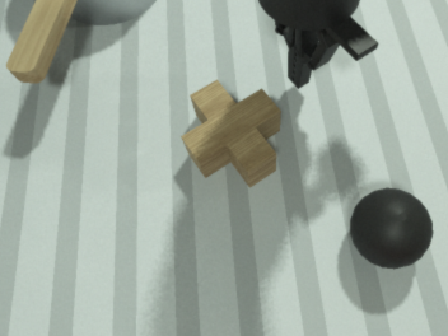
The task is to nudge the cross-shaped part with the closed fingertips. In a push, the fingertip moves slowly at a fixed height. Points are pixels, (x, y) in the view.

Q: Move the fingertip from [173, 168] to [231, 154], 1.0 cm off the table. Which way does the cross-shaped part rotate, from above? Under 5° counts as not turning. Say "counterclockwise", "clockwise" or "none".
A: counterclockwise
